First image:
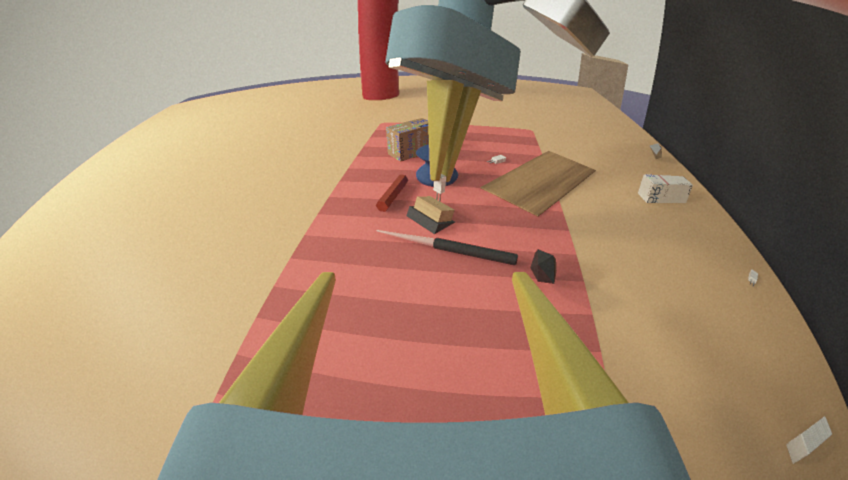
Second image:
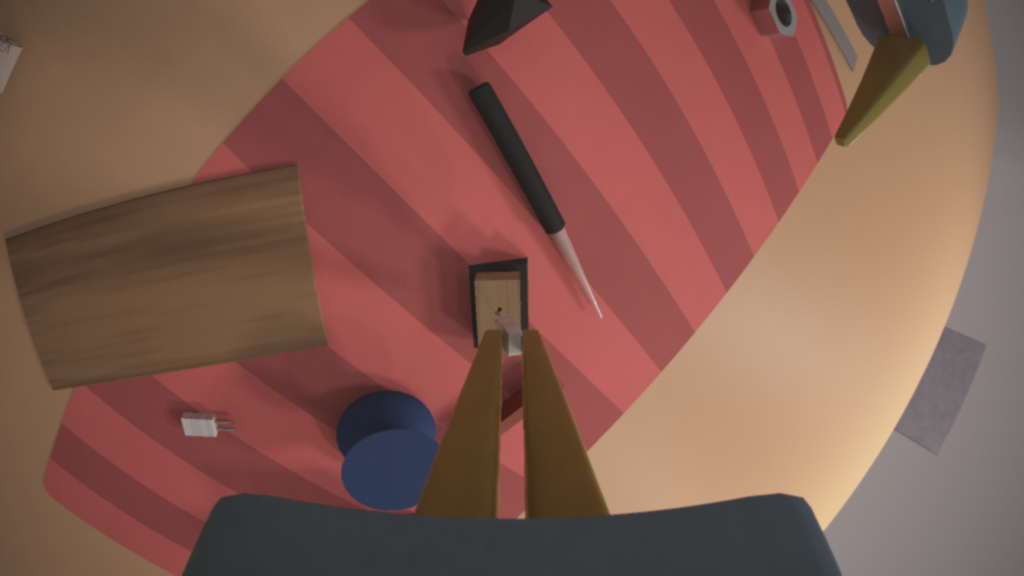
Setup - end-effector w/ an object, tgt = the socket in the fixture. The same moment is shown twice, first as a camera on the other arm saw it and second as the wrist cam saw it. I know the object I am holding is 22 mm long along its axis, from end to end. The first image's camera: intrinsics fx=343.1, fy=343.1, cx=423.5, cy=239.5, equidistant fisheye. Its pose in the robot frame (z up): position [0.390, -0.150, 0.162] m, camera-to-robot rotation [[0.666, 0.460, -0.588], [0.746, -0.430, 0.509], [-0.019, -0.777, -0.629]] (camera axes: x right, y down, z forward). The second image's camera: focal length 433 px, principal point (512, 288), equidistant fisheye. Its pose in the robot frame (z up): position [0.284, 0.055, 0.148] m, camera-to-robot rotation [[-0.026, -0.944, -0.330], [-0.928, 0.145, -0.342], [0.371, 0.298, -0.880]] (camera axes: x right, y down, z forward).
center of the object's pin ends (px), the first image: (438, 200)
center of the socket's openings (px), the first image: (436, 203)
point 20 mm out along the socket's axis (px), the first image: (443, 180)
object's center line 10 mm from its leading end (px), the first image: (439, 189)
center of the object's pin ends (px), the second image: (496, 317)
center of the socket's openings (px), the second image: (499, 314)
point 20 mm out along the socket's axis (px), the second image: (497, 338)
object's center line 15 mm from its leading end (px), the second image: (508, 334)
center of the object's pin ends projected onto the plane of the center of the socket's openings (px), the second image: (496, 314)
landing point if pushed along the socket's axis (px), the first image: (437, 203)
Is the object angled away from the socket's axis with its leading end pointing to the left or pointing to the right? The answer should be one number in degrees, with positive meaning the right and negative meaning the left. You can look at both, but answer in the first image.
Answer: 10
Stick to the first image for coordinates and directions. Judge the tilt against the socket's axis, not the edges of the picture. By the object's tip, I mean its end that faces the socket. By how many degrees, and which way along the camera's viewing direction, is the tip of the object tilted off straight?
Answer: 13° away from the camera
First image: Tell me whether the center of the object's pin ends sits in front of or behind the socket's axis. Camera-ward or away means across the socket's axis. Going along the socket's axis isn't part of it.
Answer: behind
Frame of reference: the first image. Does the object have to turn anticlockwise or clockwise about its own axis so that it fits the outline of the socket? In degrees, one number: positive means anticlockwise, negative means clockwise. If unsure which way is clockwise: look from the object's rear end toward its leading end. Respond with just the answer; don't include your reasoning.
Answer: 2
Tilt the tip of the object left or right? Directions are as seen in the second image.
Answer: Right
